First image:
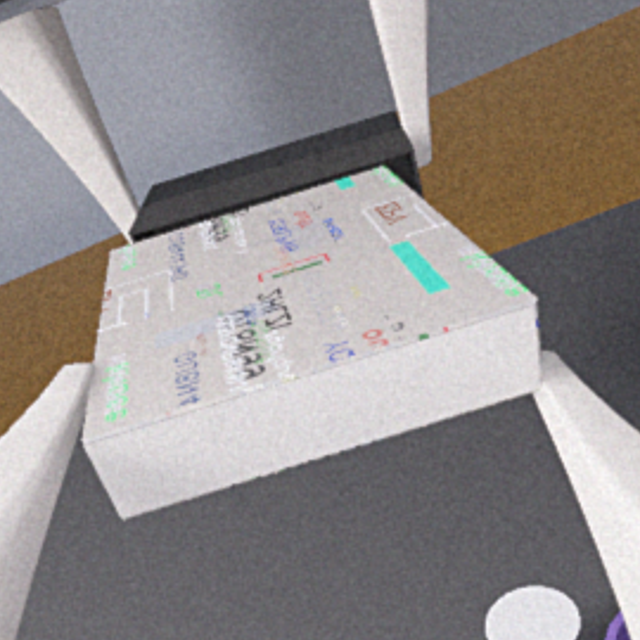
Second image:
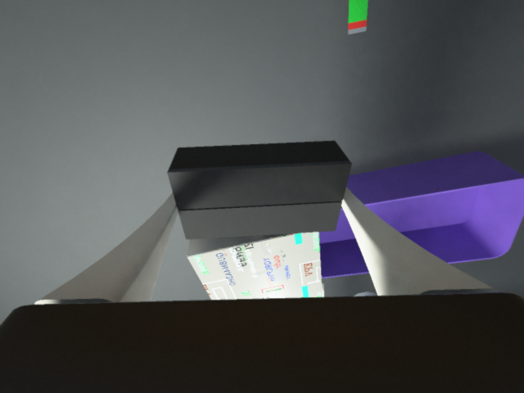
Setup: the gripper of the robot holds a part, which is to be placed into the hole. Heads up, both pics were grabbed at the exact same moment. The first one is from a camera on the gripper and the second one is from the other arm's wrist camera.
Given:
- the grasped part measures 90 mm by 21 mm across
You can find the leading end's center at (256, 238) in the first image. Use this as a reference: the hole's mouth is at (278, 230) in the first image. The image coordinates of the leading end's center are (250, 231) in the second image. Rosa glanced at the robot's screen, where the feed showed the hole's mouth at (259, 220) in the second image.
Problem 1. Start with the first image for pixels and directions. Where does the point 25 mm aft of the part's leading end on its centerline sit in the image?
(266, 266)

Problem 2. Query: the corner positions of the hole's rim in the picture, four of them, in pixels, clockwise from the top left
(132, 234), (410, 152), (425, 226), (161, 300)

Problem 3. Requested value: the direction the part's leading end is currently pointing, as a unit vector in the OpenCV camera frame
[-0.16, -0.50, 0.85]

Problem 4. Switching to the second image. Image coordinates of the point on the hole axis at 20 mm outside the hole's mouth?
(260, 240)

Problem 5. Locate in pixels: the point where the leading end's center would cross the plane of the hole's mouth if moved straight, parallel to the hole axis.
(250, 223)

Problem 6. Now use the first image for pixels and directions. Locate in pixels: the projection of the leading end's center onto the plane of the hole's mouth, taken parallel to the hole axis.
(257, 229)

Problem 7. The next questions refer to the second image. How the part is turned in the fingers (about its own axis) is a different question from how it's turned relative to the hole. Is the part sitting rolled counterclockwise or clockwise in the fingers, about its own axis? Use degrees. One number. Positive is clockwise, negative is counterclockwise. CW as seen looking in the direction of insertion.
-13

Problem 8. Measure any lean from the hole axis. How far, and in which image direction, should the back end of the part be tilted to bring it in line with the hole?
10° to the left

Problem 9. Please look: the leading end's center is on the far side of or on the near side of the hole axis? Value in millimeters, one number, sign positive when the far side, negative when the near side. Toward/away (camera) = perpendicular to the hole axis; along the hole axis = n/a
-2.5

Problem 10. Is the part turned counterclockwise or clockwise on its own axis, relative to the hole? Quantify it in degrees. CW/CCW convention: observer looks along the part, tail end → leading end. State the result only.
2° clockwise
